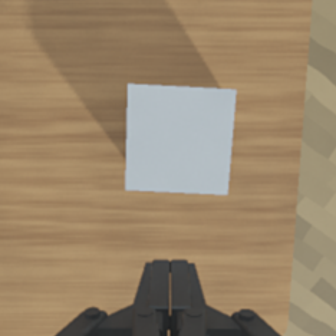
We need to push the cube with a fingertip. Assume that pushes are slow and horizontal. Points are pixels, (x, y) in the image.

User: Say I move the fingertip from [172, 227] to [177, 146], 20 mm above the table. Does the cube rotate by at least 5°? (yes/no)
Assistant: no
